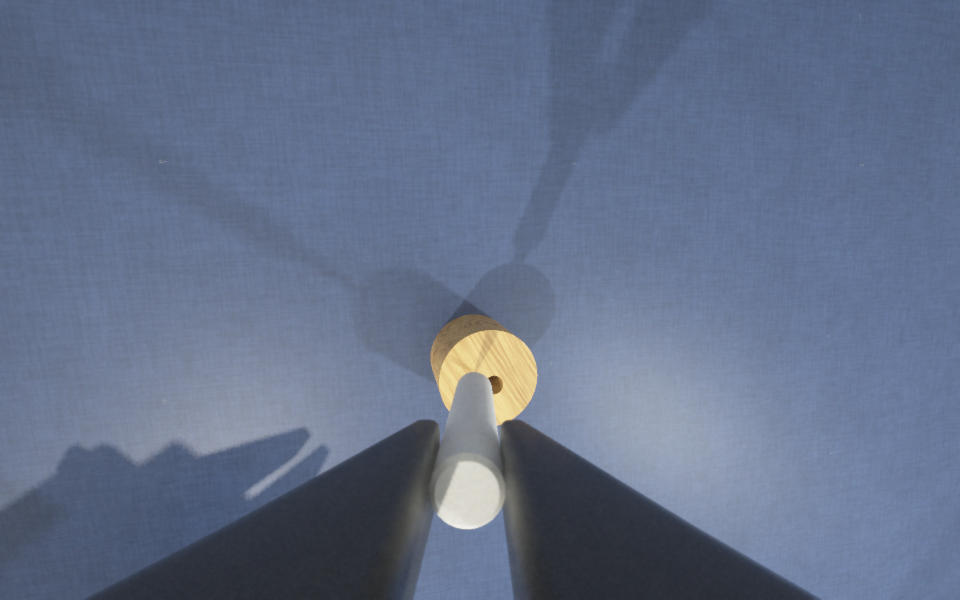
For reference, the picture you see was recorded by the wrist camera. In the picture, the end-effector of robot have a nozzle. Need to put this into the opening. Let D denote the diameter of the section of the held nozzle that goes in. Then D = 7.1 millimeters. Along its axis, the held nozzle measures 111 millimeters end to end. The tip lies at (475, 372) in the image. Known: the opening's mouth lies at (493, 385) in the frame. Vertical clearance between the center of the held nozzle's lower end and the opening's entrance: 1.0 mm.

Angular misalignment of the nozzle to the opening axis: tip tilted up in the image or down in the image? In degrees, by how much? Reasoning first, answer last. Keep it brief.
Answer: Tip at (475, 372)
50 mm back along its center line: (473, 401)
If it were straight, that would be at (507, 423)
The difference has a component of 22.6 px up in the image
At about 3.07 px/mm, that's 22.6 / 3.07 = 7.4 mm
Its tail end leans asin(7.4 / 50) = 9° that way, so its tip points down in the image
So: down, 9°
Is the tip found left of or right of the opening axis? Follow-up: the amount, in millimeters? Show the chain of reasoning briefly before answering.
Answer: Tip at (475, 372), opening at (493, 385)
Gap along the axis ≈ 1.0 mm
Pushed straight in, it lands at (474, 372)
Its miss has a component of 19.0 px left
Scale that way ≈ 2.26 px/mm
Offset = 19.0 / 2.26 = 8.4 mm
So: left, 8.4 mm
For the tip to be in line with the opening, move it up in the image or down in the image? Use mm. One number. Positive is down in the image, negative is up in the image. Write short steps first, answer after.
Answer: Tip at (475, 372), opening at (493, 385)
Gap along the axis ≈ 1.0 mm
Pushed straight in, it lands at (474, 372)
Its miss has a component of 14.4 px up in the image
Scale that way ≈ 2.22 px/mm
Offset = 14.4 / 2.22 = 6.5 mm
So: 6.5
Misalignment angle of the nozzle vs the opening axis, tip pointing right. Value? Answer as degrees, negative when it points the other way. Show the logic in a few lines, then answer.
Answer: Tip at (475, 372)
50 mm back along its center line: (473, 401)
If it were straight, that would be at (507, 423)
The difference has a component of 32.8 px left
At about 3.16 px/mm, that's 32.8 / 3.16 = 10.4 mm
Its tail end leans asin(10.4 / 50) = 12° that way, so its tip points right
So: 12
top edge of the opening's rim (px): (493, 375)
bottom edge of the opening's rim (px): (493, 394)
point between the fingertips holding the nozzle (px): (469, 457)
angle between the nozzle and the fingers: 0°
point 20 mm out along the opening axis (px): (506, 402)
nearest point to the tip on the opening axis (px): (494, 385)
